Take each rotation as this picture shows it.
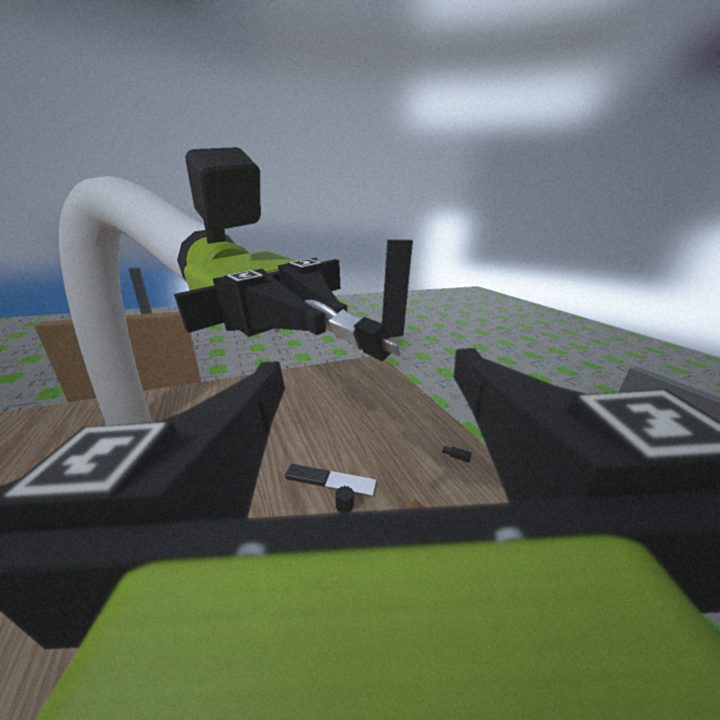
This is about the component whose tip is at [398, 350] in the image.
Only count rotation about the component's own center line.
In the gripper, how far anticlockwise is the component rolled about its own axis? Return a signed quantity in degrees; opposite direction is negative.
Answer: 19
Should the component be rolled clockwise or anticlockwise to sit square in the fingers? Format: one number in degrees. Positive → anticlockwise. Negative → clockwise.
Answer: -19
